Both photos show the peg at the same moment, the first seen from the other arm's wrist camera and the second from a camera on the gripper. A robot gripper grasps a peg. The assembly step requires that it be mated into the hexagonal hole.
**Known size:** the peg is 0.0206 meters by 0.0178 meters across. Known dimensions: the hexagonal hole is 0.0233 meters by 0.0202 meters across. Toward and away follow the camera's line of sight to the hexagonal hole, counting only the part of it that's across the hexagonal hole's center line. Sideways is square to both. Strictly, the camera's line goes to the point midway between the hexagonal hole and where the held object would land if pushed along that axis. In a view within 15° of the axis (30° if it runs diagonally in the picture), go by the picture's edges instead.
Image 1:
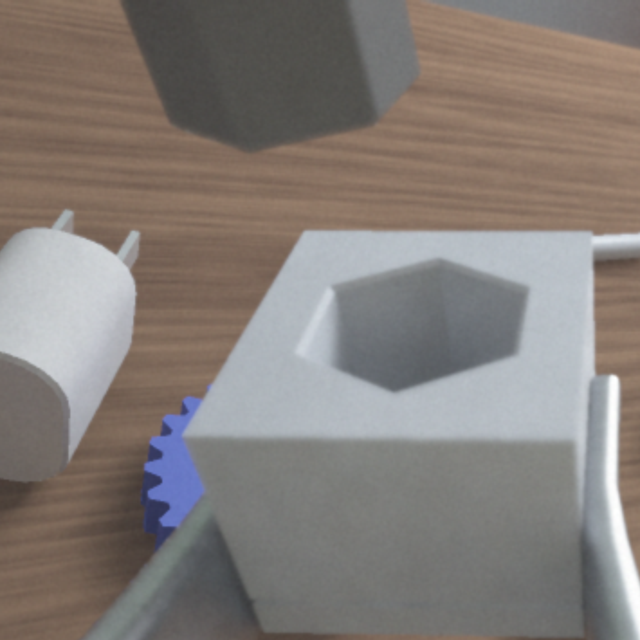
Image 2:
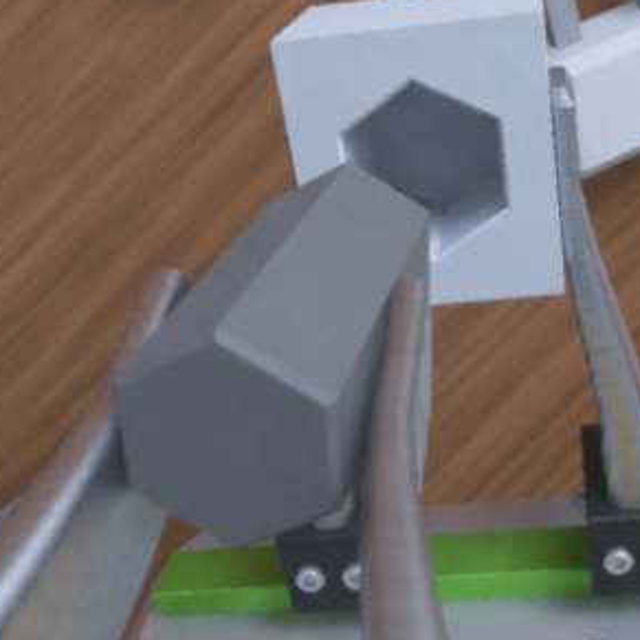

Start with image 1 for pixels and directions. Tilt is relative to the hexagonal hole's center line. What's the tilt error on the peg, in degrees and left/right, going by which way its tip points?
4° right

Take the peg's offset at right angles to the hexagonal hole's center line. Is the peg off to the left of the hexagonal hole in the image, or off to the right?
It's off to the left.

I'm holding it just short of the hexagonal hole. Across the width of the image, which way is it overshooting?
To the left.
